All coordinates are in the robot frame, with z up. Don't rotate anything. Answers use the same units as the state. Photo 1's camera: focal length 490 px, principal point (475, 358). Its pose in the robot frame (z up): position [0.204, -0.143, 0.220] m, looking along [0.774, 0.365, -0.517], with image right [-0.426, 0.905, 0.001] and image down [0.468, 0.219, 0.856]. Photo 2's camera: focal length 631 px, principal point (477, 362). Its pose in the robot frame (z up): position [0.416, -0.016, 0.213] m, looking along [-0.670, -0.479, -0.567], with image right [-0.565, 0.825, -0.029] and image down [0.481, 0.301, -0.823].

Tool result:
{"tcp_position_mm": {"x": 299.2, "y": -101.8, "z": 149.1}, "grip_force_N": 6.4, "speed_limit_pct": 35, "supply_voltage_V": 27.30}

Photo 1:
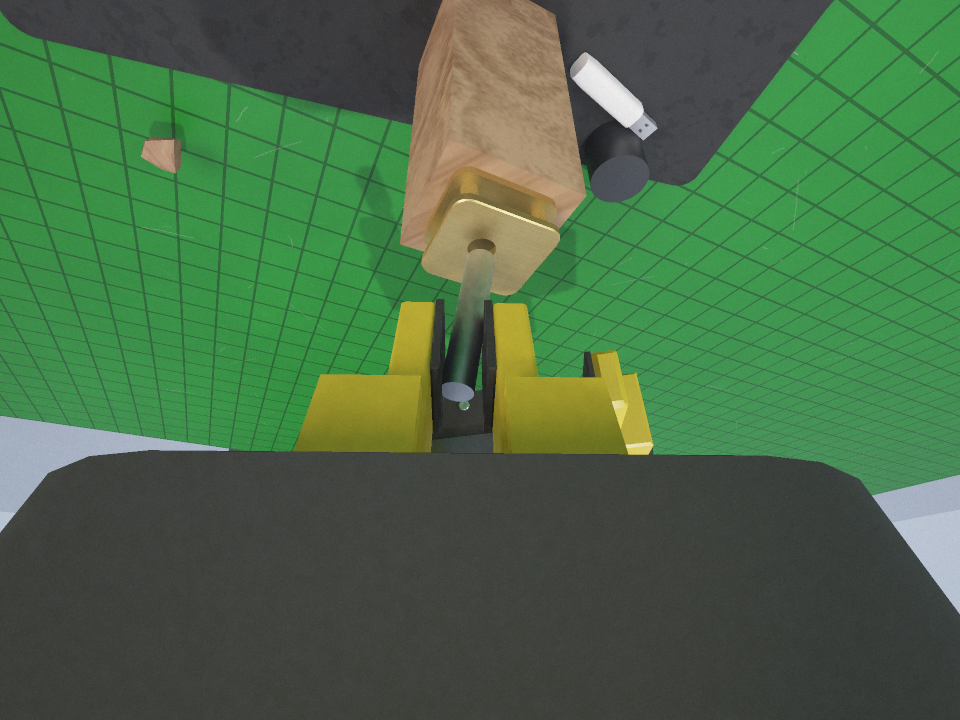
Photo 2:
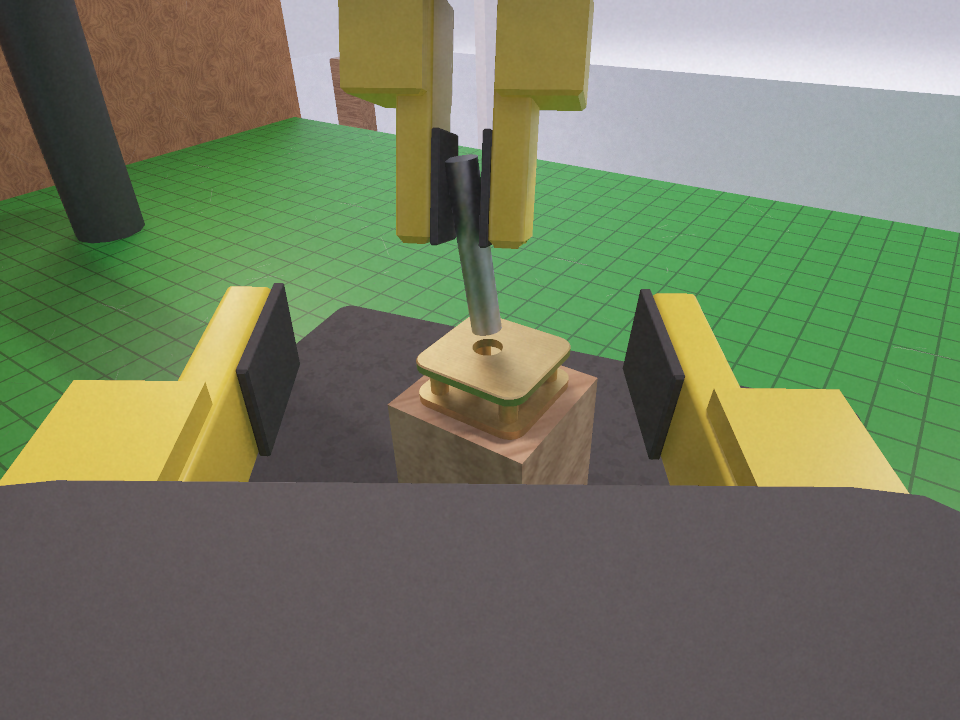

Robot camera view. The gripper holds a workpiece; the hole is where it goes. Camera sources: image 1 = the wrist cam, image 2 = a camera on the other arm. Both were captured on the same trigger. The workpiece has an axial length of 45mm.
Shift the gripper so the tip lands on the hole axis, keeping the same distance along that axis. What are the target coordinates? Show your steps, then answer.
Now at {"x": 299.2, "y": -101.8, "z": 149.1}
Move by {"x": 0.7, "y": 0.6, "z": 0.0}
x: 299.2 + 0.7 = 299.9
y: -101.8 + 0.6 = -101.2
z: 149.1 + 0.0 = 149.1
Final answer: {"x": 299.9, "y": -101.2, "z": 149.1}
